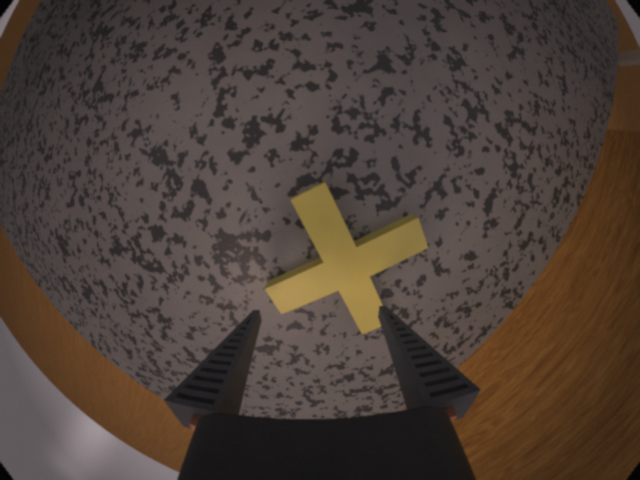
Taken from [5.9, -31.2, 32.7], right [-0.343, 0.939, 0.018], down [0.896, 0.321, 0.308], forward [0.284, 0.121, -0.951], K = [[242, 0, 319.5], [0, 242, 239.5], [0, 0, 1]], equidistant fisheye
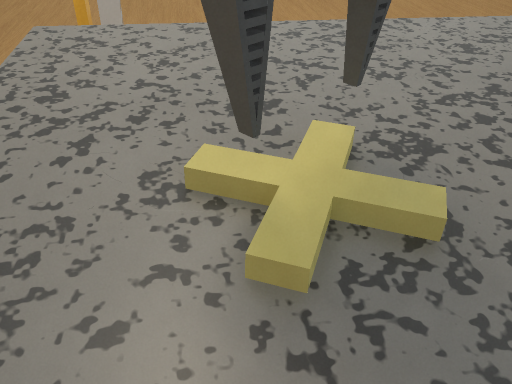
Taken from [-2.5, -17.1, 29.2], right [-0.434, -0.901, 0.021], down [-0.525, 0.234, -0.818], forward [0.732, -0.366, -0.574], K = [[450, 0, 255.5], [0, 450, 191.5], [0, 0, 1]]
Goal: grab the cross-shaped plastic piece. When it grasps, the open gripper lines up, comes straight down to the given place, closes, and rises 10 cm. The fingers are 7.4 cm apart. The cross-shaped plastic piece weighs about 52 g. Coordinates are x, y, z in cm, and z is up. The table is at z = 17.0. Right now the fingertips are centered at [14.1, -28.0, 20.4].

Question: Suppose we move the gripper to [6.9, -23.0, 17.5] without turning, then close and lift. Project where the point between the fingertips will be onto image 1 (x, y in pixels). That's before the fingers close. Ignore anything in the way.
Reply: [422, 223]

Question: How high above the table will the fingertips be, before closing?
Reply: 0.5 cm

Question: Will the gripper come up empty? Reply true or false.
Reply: true
